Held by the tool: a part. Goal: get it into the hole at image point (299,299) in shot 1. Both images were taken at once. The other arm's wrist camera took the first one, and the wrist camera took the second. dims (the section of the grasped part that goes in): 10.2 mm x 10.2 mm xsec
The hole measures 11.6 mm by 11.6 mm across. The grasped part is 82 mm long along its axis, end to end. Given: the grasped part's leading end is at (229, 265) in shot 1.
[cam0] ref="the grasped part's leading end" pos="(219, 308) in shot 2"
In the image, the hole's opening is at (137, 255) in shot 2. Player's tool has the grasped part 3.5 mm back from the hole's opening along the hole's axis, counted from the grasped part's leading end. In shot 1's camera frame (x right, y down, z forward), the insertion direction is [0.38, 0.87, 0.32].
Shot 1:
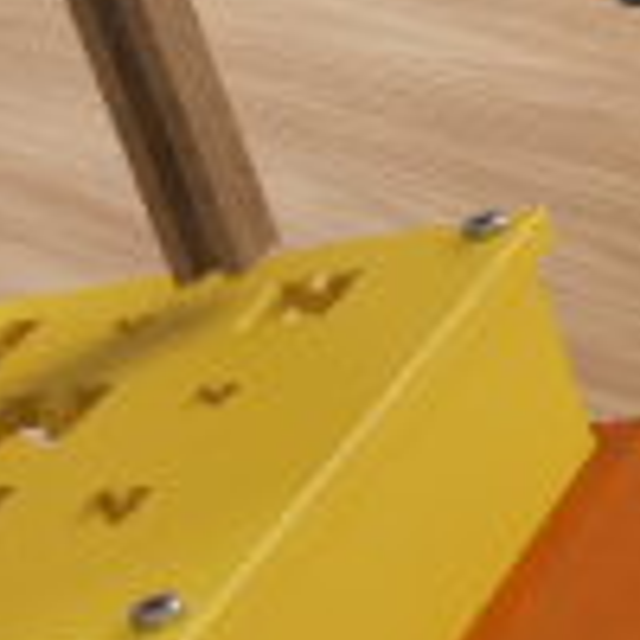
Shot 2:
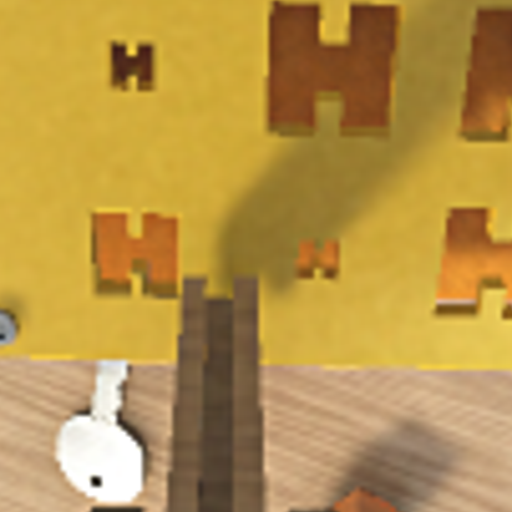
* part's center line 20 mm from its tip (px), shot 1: (172, 117)
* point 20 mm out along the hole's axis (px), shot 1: (243, 148)
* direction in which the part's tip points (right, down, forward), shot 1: [0.38, 0.88, 0.29]
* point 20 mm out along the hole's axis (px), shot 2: (125, 321)
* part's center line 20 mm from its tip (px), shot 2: (218, 382)
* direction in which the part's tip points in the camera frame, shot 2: [0.00, -0.62, 0.78]
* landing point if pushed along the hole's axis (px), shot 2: (220, 297)
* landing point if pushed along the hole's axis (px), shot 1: (238, 290)

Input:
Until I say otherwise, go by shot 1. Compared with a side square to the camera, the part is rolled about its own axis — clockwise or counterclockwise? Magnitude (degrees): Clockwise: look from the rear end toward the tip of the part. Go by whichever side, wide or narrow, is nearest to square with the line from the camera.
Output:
Can't tell exactly from this view: somewhere between 60 degrees clockwise and 23 degrees clockwise. I'd look again from closer, or from another side.

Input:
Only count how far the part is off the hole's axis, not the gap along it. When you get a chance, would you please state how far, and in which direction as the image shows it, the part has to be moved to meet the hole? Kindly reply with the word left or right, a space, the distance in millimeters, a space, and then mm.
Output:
right 6 mm

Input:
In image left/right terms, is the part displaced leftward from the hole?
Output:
Yes

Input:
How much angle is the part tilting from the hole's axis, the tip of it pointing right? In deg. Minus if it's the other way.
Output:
0

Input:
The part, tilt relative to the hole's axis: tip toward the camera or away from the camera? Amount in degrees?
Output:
toward, 1 degree

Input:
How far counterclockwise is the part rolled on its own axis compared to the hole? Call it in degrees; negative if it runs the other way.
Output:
0

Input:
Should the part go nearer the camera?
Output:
Yes

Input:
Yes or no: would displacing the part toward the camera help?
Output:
Yes

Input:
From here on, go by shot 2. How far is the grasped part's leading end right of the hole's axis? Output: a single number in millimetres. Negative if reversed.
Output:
12

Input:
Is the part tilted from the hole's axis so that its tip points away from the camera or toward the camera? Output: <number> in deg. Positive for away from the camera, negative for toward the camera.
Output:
-1
